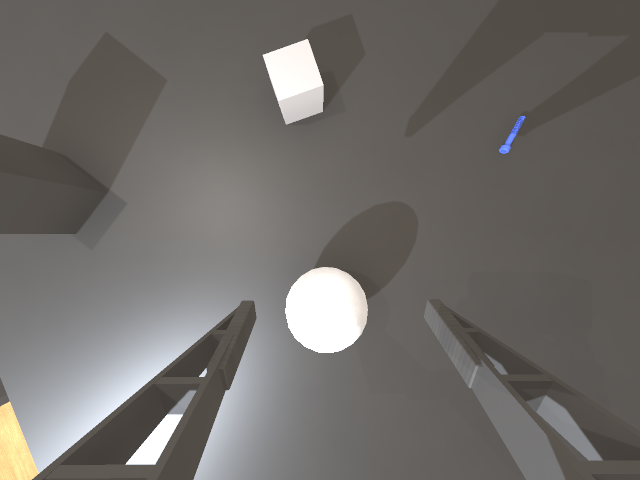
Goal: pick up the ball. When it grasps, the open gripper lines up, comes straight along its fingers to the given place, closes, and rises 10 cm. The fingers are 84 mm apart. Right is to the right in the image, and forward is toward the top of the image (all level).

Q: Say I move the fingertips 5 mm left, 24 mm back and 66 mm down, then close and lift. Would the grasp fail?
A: No.

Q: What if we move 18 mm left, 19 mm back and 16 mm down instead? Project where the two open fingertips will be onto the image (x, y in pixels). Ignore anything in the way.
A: (232, 332) and (379, 331)

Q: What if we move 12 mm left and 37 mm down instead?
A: (253, 290) and (380, 289)

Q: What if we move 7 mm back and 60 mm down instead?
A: (278, 291) and (387, 290)

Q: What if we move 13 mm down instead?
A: (262, 301) and (413, 300)

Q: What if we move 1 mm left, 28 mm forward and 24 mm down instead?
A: (265, 250) and (404, 249)

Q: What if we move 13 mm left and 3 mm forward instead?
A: (229, 302) and (399, 301)

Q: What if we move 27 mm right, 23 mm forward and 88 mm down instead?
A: (314, 249) and (407, 248)

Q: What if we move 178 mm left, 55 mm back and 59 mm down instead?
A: (47, 354) and (157, 353)
